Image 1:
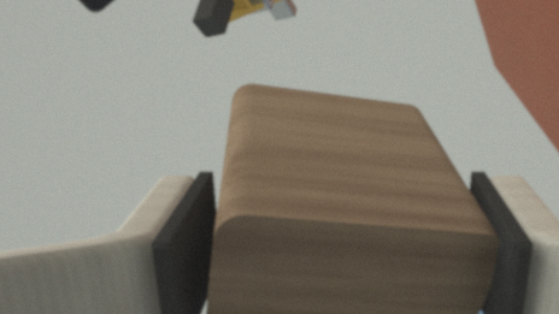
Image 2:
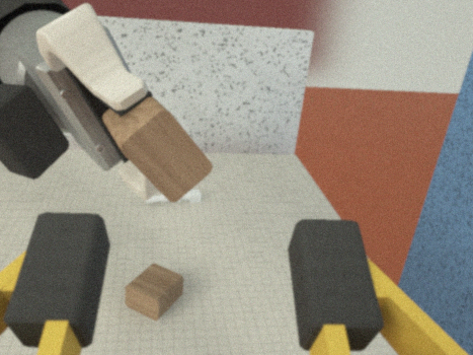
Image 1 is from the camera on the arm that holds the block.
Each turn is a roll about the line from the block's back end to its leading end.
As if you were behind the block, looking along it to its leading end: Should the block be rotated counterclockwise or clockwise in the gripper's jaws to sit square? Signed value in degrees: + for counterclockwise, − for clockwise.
11
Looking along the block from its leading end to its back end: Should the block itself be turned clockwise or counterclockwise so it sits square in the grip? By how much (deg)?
clockwise, 11 degrees
